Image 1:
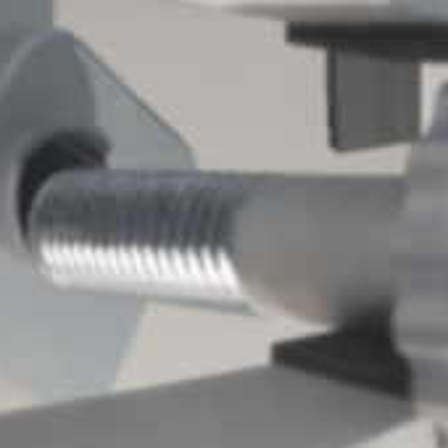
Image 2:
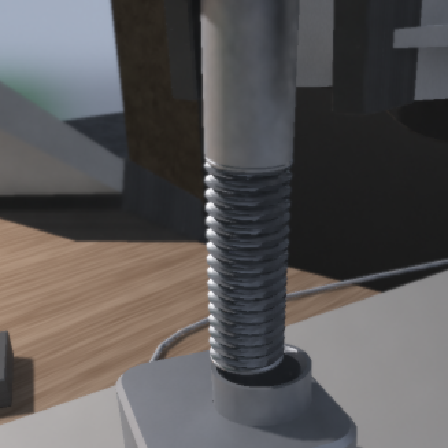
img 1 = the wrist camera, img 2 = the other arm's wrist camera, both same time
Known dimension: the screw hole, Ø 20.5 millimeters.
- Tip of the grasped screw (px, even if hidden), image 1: (73, 227)
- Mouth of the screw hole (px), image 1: (71, 198)
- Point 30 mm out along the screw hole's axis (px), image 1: (174, 221)
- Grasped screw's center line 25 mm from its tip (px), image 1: (161, 236)
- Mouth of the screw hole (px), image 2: (261, 363)
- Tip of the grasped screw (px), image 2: (246, 355)
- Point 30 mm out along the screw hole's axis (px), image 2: (258, 253)
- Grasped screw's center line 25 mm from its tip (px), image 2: (247, 268)
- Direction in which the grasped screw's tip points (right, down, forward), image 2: [-0.05, 0.85, 0.52]
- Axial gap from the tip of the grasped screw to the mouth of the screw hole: 0.9 mm
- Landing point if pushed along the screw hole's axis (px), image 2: (247, 358)
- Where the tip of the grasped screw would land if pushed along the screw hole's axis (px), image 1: (70, 227)

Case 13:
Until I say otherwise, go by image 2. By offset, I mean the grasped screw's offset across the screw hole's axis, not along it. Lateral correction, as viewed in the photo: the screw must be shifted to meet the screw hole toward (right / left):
Right

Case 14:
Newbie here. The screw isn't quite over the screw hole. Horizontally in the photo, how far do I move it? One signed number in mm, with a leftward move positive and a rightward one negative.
-3.8 mm

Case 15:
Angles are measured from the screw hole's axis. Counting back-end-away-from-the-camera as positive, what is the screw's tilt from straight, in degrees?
-4 degrees

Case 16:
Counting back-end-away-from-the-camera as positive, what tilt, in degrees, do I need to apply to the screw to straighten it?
4 degrees

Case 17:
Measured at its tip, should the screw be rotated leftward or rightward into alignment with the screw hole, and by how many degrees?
Rightward, 3°

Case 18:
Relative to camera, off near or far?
Far

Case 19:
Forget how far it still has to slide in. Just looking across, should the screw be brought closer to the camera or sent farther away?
closer

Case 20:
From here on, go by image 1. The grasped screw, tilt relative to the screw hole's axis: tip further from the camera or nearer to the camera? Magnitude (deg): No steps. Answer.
1° nearer
